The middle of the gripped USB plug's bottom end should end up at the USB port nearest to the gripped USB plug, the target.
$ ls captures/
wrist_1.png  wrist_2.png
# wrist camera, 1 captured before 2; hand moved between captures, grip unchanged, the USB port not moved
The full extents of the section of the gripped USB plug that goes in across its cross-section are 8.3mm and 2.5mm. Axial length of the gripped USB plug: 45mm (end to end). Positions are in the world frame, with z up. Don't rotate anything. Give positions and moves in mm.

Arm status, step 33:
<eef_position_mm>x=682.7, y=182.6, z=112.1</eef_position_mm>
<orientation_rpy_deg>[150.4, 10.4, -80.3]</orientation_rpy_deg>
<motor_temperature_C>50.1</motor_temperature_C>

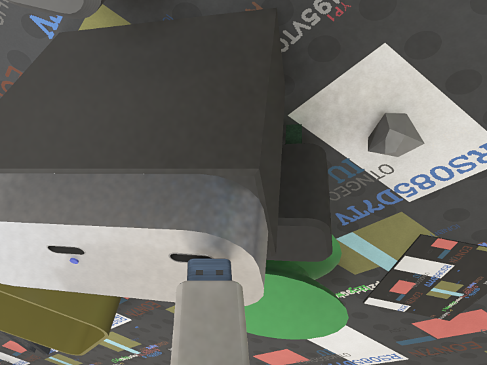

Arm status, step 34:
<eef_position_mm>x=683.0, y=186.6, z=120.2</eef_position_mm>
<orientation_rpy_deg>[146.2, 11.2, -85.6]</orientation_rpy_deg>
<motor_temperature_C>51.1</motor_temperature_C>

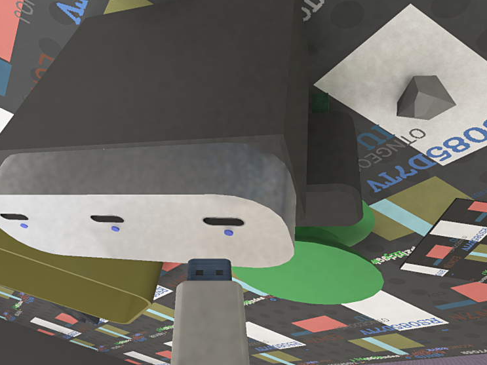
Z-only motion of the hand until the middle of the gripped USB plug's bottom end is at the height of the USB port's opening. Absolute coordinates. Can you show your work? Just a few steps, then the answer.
Now at x=683.0, y=186.6, z=120.2
Move by x=0.0, y=0.0, z=-9.5
x: 683.0 + 0.0 = 683.0
y: 186.6 + 0.0 = 186.6
z: 120.2 - 9.5 = 110.7
Answer: x=683.0, y=186.6, z=110.7
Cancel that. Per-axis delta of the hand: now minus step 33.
x=0.3, y=4.0, z=8.1
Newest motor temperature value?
51.1 C
